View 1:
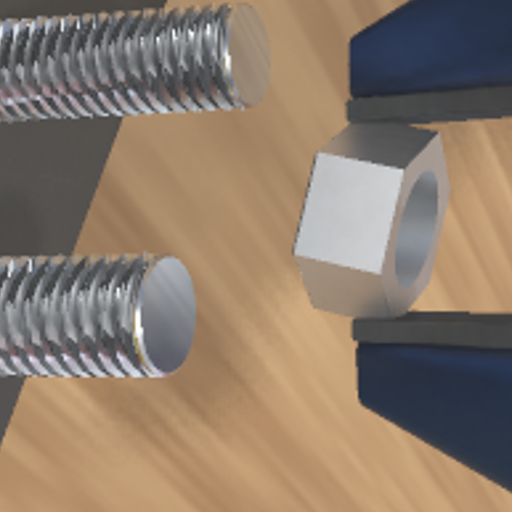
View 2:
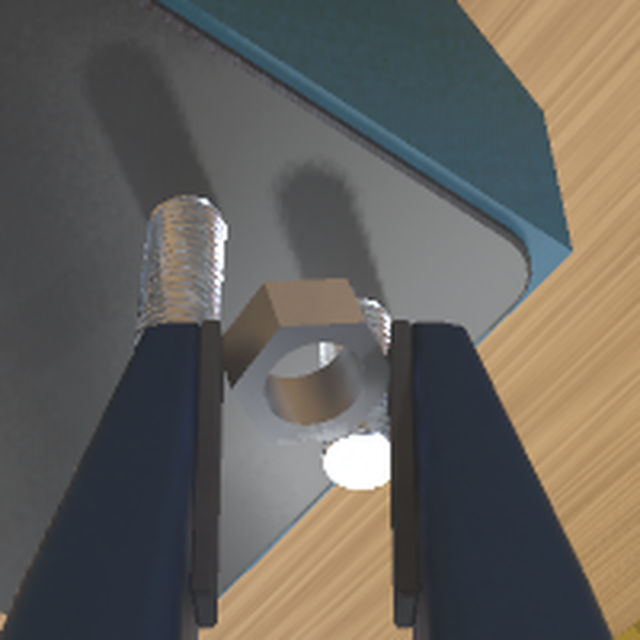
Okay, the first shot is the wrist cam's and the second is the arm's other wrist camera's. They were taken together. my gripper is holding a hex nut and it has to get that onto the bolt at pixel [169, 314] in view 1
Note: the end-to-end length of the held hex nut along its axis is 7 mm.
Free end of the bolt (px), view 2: (361, 462)
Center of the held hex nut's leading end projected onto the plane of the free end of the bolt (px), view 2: (297, 311)
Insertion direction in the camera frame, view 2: [0.00, -0.65, 0.76]
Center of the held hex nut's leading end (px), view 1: (332, 210)
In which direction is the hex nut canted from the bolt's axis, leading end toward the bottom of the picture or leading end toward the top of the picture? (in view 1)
Up
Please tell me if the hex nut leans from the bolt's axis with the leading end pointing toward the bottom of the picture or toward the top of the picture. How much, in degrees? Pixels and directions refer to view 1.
13 degrees up
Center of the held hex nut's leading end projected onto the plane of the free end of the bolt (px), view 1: (284, 212)
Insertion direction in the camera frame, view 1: [-0.96, 0.05, 0.29]
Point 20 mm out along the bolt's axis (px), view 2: (367, 613)
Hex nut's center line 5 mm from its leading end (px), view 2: (310, 371)
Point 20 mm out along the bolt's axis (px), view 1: (478, 312)
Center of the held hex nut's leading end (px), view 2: (297, 337)
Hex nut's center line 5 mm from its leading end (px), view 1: (394, 224)
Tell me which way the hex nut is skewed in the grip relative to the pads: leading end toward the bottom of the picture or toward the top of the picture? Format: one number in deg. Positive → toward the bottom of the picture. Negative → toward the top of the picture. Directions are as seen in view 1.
-13
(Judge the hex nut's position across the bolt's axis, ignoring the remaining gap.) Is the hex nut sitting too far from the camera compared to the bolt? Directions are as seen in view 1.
Yes
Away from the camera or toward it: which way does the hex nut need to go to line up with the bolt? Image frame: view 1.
toward
